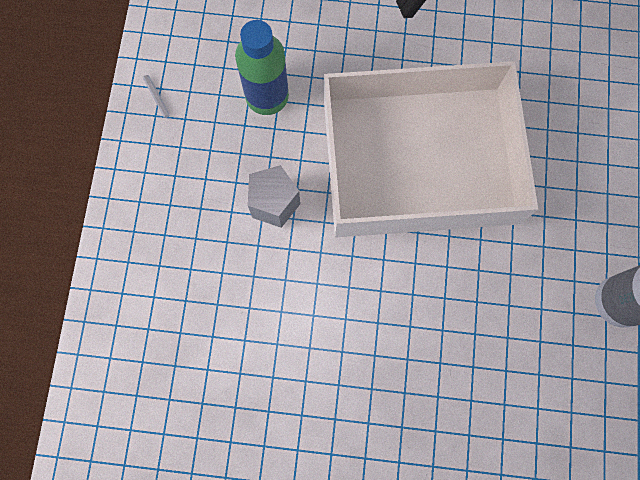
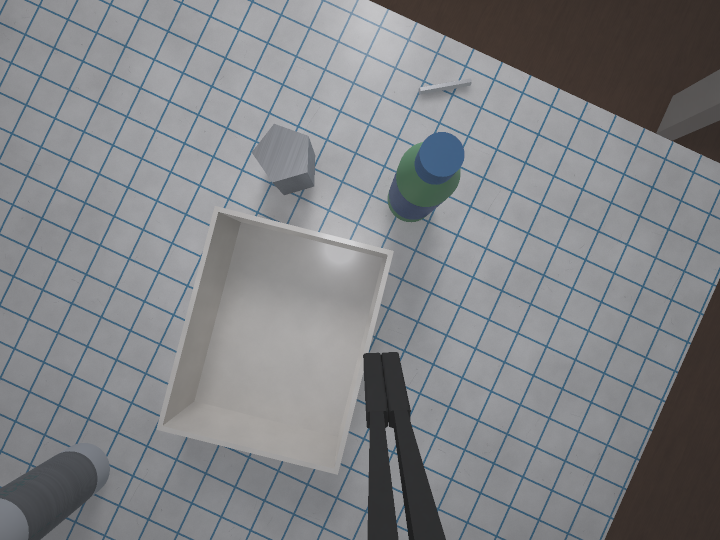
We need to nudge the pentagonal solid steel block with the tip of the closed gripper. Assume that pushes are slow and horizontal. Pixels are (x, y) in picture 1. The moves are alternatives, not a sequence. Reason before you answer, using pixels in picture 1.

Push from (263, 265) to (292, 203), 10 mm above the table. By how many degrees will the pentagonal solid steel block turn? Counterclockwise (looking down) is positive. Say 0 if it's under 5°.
Center of mass: (272, 197)
Looking along the push, its line passes 18 mm right of the center of mass.
Pushing on the right turns it counterclockwise.
Answer: 52

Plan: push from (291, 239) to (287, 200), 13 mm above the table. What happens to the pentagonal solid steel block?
Center of mass: (272, 197)
Looking along the push, its line passes 14 mm right of the center of mass.
Pushing on the right turns it counterclockwise.
Answer: It slides, and turns counterclockwise by about 20° (seen from above).

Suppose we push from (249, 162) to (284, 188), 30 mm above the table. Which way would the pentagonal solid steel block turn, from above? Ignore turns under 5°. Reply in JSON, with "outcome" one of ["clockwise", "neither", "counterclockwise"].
Center of mass: (272, 197)
Looking along the push, its line passes 12 mm left of the center of mass.
Pushing on the left turns it clockwise.
Answer: {"outcome": "clockwise"}

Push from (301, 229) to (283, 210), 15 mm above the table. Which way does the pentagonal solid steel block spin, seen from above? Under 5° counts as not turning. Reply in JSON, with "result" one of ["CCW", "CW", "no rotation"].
Center of mass: (272, 197)
The line of the push goes through the center of mass.
That leaves almost no lever to turn it.
Answer: {"result": "no rotation"}

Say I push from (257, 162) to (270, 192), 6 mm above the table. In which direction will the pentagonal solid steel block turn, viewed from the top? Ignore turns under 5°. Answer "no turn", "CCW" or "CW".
Center of mass: (272, 197)
The line of the push goes through the center of mass.
That leaves almost no lever to turn it.
Answer: no turn
